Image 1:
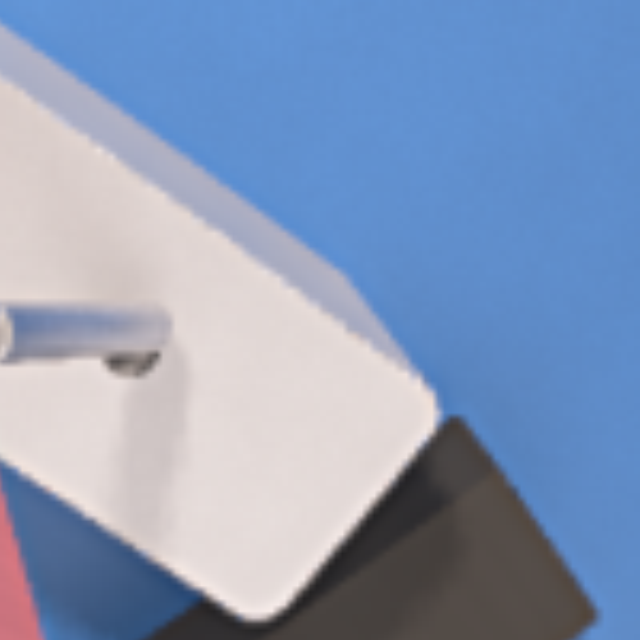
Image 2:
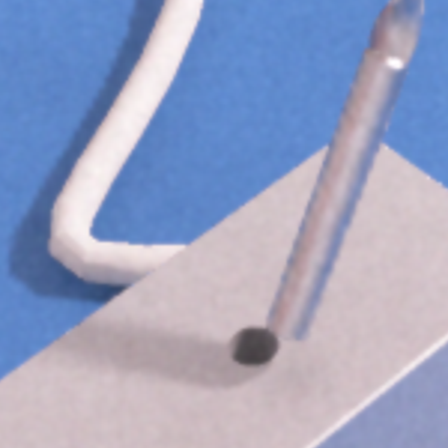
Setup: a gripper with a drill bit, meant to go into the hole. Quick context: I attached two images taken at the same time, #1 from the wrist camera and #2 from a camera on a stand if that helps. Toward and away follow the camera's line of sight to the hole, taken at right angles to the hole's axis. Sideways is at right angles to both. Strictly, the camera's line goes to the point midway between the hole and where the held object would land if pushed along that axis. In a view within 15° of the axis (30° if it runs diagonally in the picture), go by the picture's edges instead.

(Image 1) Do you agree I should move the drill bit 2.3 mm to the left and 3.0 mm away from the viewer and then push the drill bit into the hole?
No. Tilt the drill bit's back end 23.0 degrees to the right and 30.5 degrees away from the viewer, pivoting on its leading end. Then make that move, and push it straight in.
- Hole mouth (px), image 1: (131, 351)
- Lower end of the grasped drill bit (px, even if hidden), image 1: (149, 326)
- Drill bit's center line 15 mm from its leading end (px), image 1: (71, 329)
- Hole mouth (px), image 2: (253, 346)
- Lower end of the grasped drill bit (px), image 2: (286, 333)
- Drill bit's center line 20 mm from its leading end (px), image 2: (354, 145)
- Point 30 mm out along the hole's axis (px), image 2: (230, 133)
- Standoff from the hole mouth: 3.6 mm
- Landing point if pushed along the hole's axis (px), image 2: (288, 357)
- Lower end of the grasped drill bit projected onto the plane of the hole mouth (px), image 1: (143, 312)
